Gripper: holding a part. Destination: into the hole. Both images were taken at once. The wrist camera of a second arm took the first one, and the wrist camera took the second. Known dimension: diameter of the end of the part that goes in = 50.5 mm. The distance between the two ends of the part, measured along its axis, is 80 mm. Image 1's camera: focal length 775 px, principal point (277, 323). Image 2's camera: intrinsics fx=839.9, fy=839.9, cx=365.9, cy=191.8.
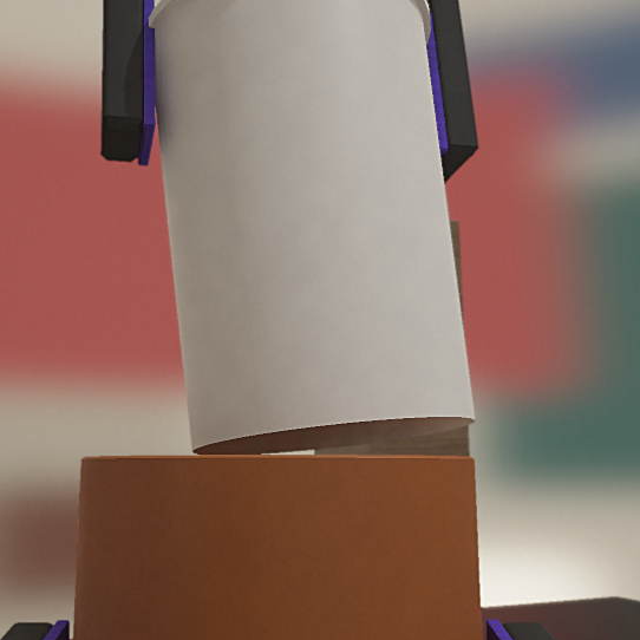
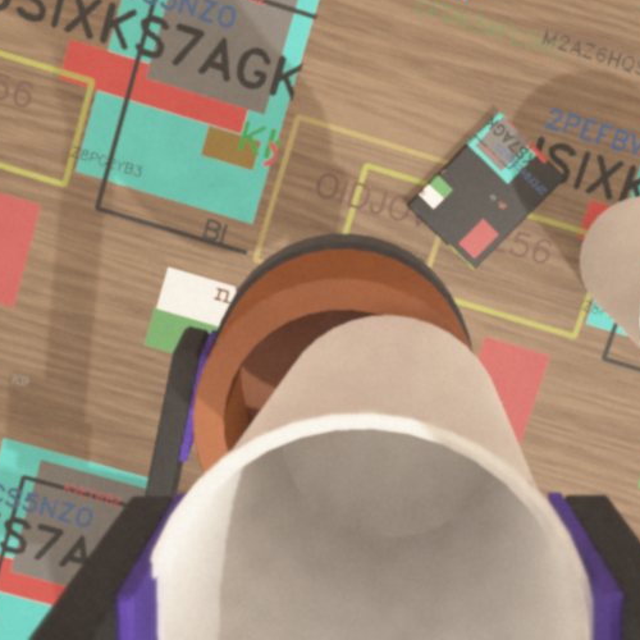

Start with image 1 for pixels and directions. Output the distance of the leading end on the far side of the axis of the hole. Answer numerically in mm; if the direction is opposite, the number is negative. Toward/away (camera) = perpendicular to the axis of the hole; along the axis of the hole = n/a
+3.2
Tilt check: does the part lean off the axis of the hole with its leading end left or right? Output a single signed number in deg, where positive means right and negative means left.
+6
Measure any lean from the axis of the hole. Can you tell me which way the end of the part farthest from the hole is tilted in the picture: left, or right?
Left
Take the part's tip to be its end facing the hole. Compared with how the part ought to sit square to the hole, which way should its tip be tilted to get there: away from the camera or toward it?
Away from the camera
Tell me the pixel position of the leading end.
(332, 438)
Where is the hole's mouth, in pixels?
(277, 457)
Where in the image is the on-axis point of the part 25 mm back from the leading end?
(316, 304)
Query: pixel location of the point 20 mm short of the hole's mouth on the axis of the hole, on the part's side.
(277, 344)
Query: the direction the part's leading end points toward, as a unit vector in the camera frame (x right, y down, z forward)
[0.10, 0.97, -0.23]
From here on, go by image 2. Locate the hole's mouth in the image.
(342, 424)
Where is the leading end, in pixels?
(388, 428)
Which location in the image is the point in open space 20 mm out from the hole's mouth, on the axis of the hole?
(341, 464)
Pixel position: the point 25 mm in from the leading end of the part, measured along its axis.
(383, 471)
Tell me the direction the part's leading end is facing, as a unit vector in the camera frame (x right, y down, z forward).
[0.06, -0.05, 1.00]
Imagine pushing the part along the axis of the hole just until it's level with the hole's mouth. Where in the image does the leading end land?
(387, 422)
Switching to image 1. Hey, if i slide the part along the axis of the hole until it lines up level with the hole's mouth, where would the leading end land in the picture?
(332, 457)
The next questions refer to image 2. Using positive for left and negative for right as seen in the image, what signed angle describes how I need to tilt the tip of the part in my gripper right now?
5°
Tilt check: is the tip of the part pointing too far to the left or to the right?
right
